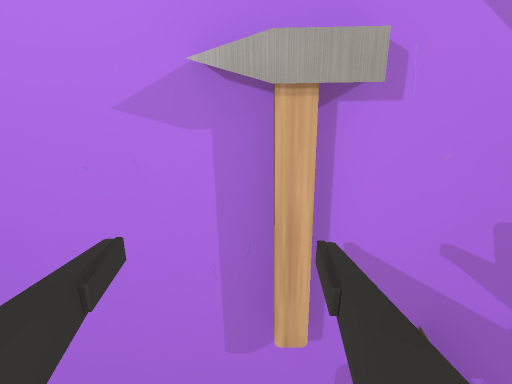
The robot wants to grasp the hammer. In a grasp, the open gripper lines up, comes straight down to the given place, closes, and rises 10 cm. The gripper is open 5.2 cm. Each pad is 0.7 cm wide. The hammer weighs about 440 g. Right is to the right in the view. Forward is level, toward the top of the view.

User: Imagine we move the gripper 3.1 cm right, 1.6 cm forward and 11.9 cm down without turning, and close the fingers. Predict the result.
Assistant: It's held firmly, and lifts cleanly.

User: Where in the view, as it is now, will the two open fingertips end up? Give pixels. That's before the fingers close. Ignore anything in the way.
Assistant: (250, 118) and (341, 119)

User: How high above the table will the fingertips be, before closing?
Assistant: 0.6 cm

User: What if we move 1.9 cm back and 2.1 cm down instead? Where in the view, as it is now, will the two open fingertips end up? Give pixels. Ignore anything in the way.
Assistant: (154, 264) and (303, 266)

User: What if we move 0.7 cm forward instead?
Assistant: (122, 226) and (317, 229)
